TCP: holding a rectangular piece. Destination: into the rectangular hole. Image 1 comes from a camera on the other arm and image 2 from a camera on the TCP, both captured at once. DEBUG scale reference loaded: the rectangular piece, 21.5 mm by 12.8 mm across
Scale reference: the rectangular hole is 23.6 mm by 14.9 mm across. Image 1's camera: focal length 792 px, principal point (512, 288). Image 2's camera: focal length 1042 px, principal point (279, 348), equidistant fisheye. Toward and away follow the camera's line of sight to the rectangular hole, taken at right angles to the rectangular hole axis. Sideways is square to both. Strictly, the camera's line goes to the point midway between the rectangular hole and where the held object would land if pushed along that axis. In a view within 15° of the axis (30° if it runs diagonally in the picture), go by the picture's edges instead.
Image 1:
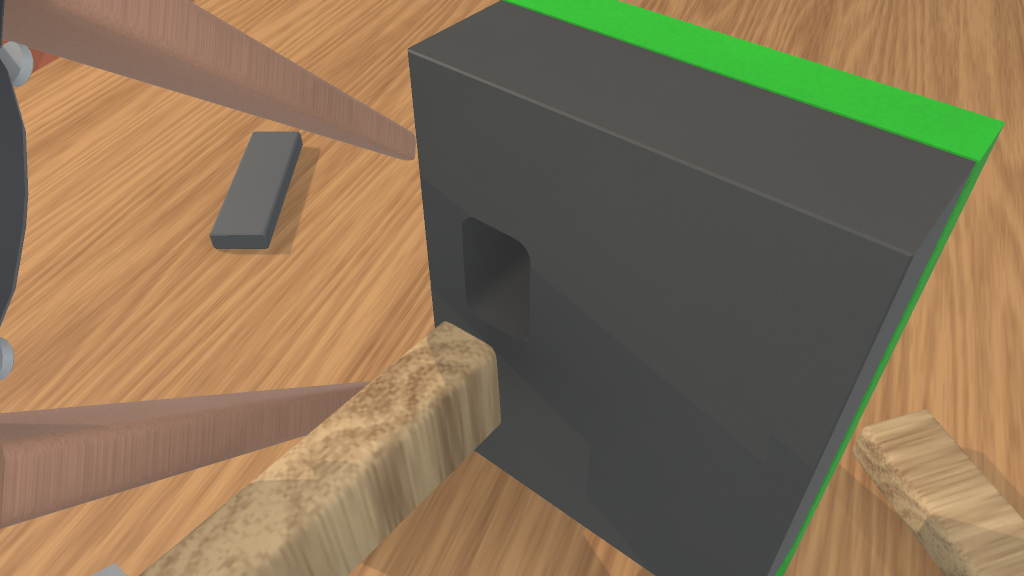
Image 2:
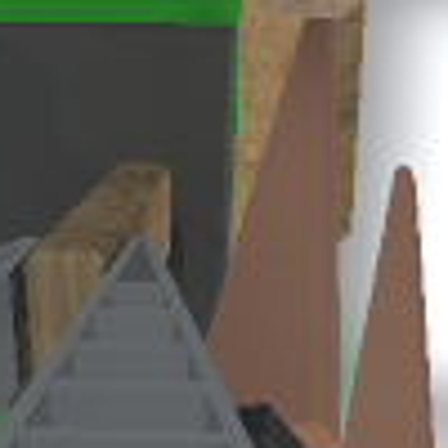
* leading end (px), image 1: (473, 372)
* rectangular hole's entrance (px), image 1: (496, 281)
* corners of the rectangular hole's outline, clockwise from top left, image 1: (460, 211), (530, 246), (528, 346), (466, 310)
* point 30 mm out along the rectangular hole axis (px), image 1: (370, 385)
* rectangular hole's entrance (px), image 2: (151, 270)
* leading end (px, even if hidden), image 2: (142, 210)
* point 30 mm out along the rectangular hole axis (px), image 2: (131, 309)
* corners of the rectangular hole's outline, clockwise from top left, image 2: (120, 221), (183, 223), (181, 318), (120, 316)
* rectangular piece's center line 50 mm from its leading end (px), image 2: (102, 269)
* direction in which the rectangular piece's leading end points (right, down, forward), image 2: [0.02, -0.34, 0.94]
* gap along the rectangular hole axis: 8 mm
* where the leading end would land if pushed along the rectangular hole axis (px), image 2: (147, 203)
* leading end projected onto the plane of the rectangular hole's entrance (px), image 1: (501, 347)
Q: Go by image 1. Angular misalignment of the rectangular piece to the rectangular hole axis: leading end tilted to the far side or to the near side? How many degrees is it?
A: near side, 1°
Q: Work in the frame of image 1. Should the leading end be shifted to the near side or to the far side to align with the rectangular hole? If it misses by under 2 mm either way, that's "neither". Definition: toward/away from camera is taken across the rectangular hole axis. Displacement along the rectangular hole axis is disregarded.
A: near side
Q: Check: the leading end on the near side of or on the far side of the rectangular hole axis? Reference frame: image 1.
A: far side
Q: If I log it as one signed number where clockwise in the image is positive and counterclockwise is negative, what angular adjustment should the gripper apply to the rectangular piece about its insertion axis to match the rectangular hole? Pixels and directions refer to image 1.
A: 2°
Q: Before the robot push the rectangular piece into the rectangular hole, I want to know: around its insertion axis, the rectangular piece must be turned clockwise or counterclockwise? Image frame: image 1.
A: Clockwise
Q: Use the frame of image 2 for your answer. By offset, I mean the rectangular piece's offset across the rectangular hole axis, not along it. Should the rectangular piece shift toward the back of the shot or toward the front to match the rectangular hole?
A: Toward the back
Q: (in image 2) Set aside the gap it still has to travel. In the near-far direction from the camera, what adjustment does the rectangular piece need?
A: Move it farther from the camera.
